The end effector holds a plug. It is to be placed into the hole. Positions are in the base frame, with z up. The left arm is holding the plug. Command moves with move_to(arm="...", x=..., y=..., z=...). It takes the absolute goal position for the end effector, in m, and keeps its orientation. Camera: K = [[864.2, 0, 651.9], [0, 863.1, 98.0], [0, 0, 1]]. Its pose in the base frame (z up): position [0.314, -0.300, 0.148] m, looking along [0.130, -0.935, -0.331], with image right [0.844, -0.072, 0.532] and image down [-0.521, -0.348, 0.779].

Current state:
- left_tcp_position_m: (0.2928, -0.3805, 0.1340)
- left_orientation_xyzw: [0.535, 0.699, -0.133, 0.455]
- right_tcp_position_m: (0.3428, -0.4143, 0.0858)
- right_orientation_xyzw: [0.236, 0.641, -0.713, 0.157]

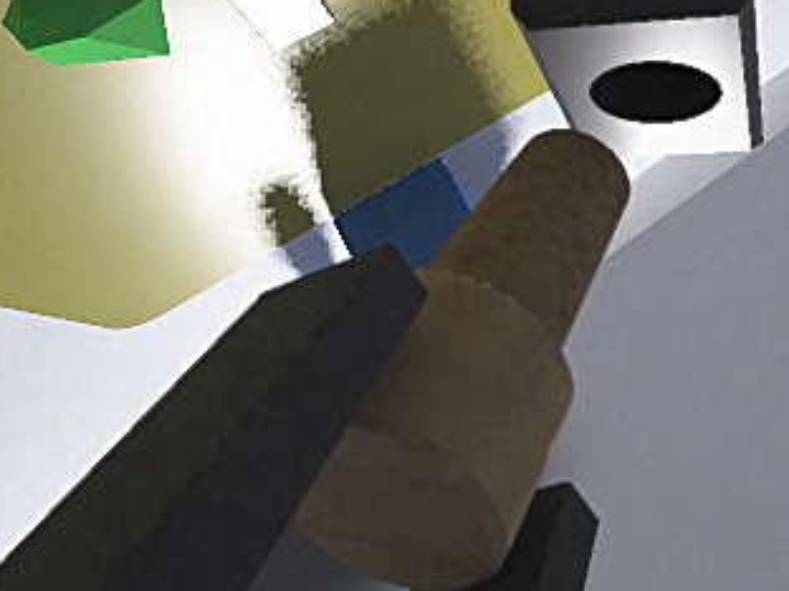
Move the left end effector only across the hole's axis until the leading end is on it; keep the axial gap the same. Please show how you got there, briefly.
Now at (0.2928, -0.3805, 0.1340)
Move by (0.0092, 0.0037, 0.0052)
x: 0.2928 + 0.0092 = 0.3020
y: -0.3805 + 0.0037 = -0.3768
z: 0.1340 + 0.0052 = 0.1392
=> move_to(arm="left", x=0.3020, y=-0.3768, z=0.1392)
